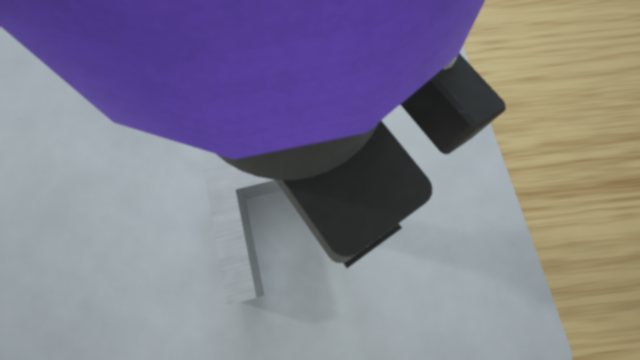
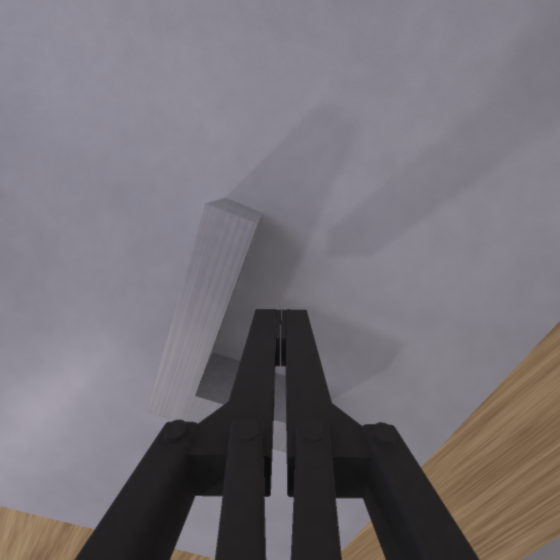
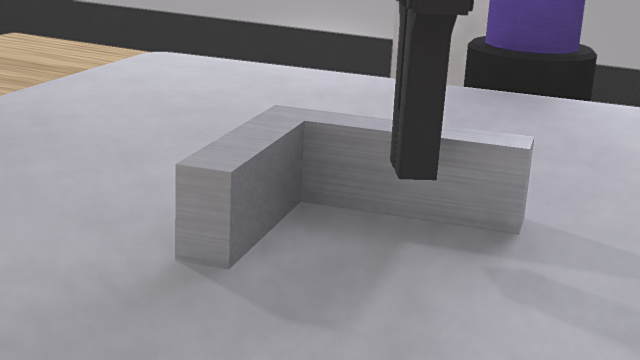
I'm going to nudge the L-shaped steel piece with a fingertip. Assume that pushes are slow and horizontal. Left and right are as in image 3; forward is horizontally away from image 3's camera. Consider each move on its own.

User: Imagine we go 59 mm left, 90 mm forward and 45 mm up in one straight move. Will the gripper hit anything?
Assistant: No

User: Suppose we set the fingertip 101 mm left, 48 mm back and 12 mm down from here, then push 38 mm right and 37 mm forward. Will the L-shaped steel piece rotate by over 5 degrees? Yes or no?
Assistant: No

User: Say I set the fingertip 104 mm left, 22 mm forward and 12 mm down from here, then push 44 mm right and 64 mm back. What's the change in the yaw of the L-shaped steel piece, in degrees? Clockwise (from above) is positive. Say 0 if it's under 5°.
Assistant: -19

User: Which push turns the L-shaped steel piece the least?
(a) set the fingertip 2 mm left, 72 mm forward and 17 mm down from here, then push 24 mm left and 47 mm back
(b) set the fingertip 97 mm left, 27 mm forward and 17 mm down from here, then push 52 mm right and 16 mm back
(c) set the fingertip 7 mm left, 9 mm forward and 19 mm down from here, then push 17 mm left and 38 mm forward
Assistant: (a)

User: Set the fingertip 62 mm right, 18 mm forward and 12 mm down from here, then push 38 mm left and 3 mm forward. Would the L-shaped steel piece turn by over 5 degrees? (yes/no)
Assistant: no

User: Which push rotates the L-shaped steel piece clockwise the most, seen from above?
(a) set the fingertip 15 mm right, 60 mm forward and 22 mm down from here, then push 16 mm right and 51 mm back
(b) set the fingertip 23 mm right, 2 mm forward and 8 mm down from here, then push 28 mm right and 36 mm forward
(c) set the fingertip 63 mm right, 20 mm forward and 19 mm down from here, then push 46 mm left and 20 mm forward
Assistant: (a)

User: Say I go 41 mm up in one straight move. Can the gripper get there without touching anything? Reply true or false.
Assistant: true

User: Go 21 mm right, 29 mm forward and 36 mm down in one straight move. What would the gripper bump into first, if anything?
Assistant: The L-shaped steel piece
